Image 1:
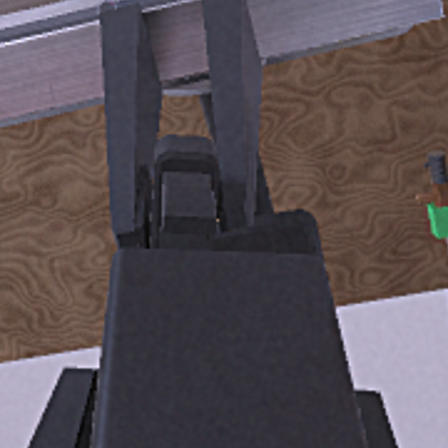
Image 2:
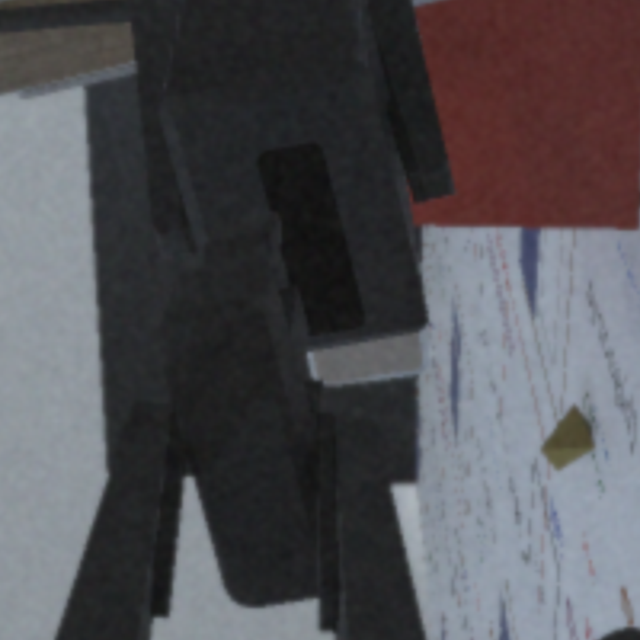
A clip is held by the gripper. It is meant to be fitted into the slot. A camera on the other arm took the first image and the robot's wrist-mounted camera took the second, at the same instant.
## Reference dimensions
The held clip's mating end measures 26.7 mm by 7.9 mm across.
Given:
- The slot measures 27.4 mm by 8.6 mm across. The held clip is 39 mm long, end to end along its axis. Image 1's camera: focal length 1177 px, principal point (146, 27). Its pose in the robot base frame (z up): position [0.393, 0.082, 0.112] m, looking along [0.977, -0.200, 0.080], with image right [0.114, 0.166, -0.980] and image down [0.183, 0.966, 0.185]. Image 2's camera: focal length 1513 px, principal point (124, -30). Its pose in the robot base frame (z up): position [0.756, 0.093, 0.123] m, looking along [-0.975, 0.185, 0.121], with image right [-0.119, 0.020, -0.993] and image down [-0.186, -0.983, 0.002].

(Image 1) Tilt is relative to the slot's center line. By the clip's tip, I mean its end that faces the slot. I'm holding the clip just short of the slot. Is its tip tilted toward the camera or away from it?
Toward the camera.
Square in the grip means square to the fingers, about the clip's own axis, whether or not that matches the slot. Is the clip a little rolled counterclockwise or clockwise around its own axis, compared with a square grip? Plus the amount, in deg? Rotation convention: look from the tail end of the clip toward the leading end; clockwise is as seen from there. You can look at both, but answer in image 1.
counterclockwise, 17.2°
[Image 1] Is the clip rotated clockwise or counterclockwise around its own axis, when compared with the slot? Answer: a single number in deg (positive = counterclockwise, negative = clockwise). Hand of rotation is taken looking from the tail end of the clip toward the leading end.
1.3
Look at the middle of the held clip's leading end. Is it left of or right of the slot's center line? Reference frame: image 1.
left
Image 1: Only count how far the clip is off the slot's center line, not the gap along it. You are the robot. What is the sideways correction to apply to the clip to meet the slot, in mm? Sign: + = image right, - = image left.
+5.1 mm
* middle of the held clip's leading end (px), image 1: (185, 296)
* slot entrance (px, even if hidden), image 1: (224, 358)
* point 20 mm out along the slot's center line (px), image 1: (219, 282)
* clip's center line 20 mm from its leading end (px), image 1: (183, 252)
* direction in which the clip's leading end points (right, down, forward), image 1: [-0.01, 0.13, -0.99]
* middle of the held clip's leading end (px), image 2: (271, 311)
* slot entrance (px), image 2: (312, 241)
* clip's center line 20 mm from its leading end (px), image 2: (258, 378)
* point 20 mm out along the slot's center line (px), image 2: (313, 323)
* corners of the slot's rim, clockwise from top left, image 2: (254, 153), (320, 140), (368, 326), (304, 338)
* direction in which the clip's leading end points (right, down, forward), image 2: [0.16, -0.14, 0.98]
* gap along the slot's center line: 0.0158 m
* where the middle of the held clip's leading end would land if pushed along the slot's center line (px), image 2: (273, 247)
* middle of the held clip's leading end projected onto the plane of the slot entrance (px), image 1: (185, 358)
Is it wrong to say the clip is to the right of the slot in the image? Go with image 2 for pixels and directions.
Yes
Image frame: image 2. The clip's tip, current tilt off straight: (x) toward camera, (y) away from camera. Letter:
y
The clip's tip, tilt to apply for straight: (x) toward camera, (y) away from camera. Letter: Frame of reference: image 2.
x
